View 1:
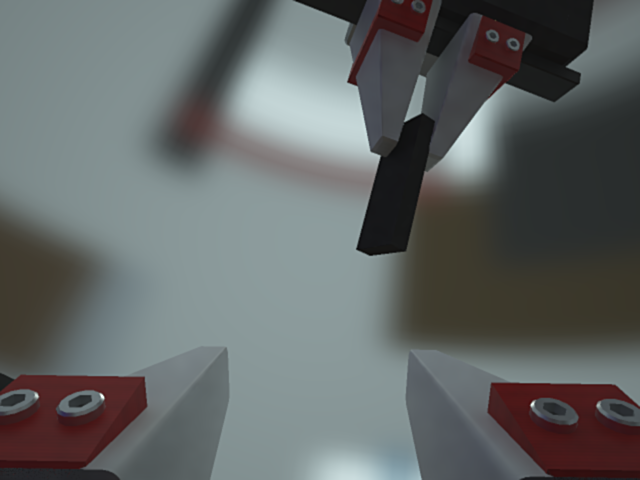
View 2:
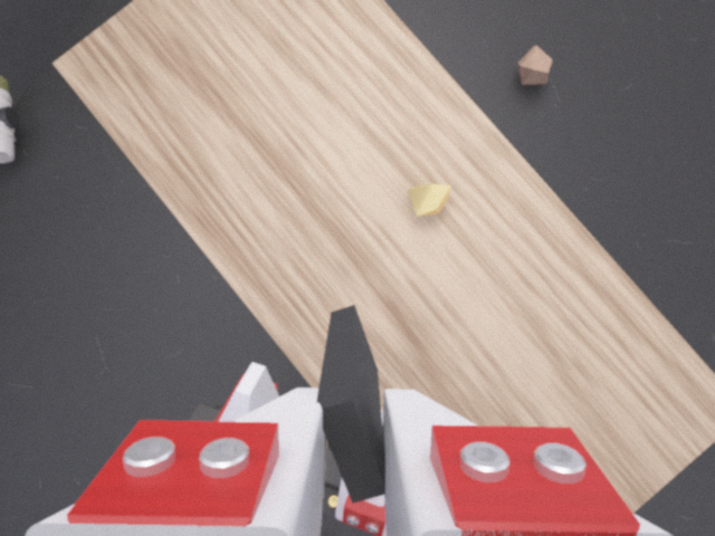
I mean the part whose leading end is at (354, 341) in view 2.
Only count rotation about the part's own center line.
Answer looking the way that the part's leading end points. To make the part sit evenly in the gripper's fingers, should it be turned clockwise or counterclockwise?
clockwise
